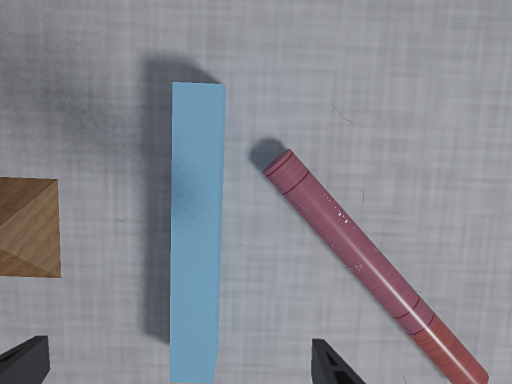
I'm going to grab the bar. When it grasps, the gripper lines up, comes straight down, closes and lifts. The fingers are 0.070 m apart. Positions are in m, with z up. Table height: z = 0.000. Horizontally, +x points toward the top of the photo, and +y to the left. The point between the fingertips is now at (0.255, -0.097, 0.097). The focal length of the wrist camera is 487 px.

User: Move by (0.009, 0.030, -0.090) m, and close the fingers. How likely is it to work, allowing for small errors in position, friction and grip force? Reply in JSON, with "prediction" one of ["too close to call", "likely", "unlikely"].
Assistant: {"prediction": "too close to call"}

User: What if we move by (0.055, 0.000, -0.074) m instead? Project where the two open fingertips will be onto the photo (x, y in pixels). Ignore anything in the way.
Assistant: (116, 131) and (293, 133)

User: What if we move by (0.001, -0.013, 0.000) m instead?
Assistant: (97, 348) and (360, 351)
